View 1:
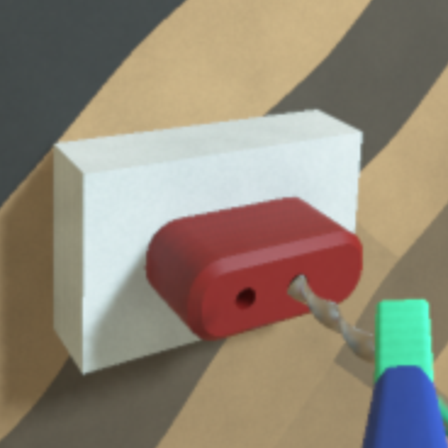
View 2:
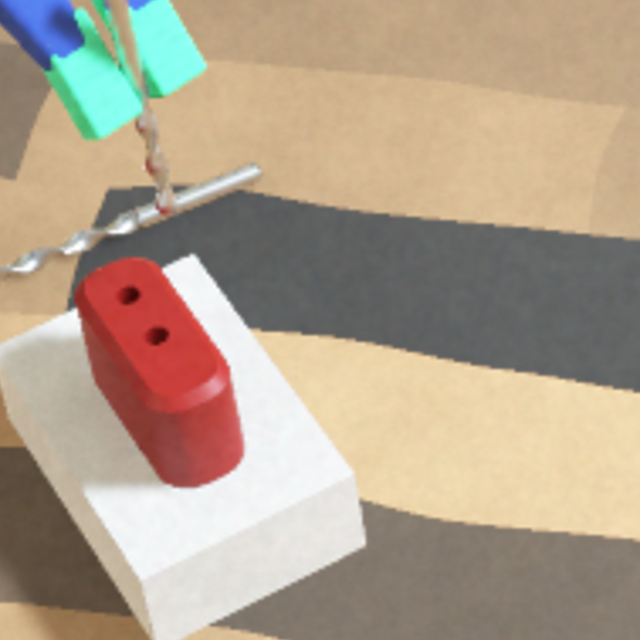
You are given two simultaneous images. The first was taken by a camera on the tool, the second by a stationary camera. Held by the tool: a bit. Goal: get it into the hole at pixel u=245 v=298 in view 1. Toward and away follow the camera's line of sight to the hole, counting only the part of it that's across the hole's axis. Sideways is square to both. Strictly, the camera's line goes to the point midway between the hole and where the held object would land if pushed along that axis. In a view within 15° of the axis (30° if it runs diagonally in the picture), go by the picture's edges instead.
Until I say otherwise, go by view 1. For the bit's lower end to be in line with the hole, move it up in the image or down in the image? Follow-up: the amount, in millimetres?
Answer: down, 7 mm
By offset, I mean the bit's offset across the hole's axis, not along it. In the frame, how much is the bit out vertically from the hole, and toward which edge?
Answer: 7 mm, toward the top edge
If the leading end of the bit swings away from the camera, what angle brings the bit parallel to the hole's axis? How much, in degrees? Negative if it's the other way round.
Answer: 1
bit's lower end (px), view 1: (295, 284)
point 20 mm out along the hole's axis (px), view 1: (301, 350)
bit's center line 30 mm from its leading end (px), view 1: (404, 379)
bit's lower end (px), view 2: (167, 211)
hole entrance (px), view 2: (128, 295)
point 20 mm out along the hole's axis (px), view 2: (110, 216)
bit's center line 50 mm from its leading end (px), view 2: (116, 5)
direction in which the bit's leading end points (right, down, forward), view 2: [0.09, 0.74, 0.67]
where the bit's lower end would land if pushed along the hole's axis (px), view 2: (180, 273)
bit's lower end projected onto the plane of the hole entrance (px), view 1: (251, 248)
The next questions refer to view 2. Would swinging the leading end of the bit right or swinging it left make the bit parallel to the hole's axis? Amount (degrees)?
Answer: left, 1 degree
